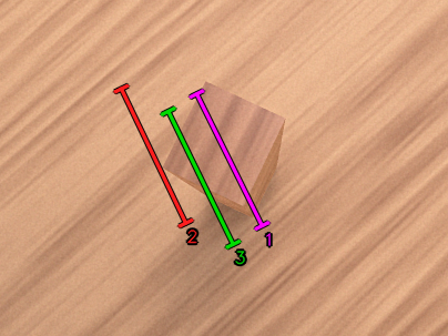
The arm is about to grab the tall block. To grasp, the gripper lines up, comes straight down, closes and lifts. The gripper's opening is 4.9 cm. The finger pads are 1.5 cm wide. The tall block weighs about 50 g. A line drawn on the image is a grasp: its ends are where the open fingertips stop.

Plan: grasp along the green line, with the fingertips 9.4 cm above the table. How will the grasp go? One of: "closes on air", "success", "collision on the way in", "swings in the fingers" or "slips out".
slips out
